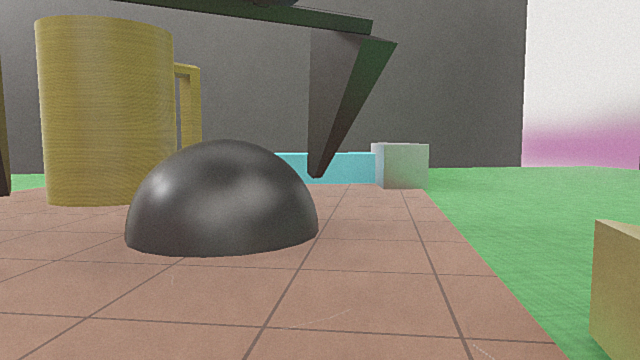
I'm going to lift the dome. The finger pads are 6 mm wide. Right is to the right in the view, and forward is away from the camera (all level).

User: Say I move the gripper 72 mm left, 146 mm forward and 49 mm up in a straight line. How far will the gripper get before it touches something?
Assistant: About 125 mm
